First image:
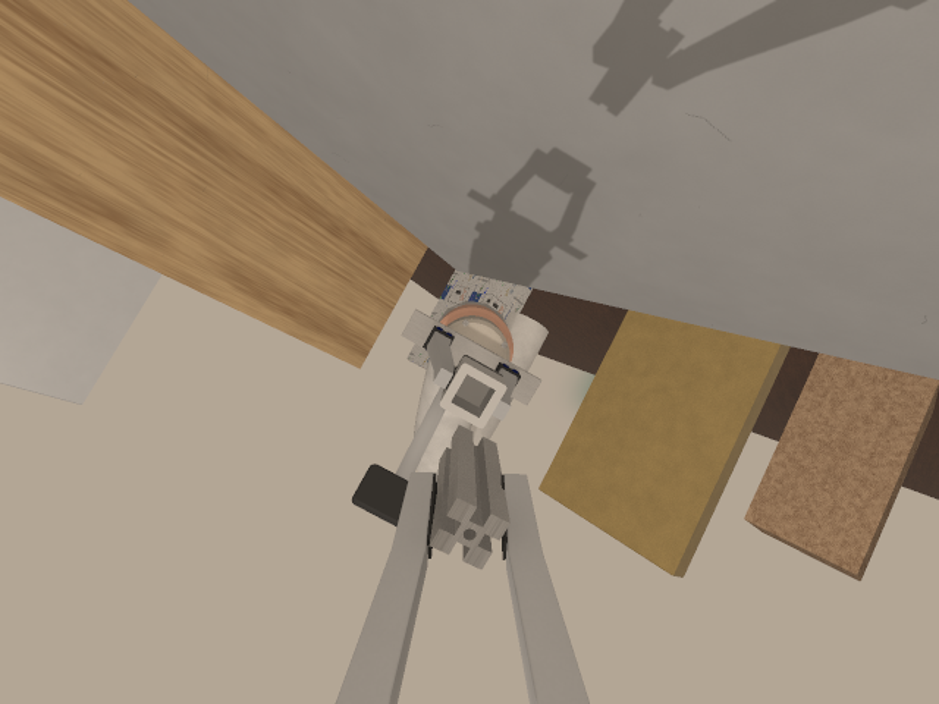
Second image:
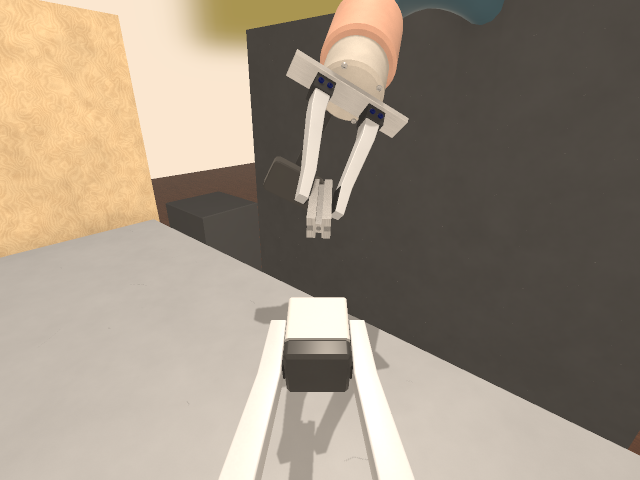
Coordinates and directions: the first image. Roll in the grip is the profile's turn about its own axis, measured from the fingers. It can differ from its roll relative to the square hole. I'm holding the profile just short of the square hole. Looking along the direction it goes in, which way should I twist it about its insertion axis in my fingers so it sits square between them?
Counterclockwise

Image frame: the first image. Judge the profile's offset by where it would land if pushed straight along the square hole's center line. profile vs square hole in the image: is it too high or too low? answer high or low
low

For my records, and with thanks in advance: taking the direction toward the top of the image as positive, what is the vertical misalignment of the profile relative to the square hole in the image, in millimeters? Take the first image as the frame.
-4 mm

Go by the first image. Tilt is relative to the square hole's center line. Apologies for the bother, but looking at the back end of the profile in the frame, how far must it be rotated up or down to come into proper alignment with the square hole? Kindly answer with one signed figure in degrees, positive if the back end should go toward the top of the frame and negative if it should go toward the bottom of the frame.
+4°

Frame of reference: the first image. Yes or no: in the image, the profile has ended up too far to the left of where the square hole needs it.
Yes

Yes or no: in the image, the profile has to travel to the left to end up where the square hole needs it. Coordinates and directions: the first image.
No

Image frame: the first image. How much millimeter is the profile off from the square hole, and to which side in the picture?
2 mm to the left
